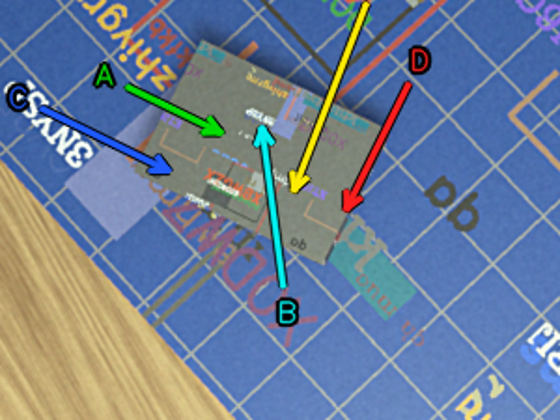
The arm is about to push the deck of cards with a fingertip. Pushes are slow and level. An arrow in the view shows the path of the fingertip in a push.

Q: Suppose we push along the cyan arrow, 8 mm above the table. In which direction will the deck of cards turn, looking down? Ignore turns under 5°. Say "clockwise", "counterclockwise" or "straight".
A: counterclockwise
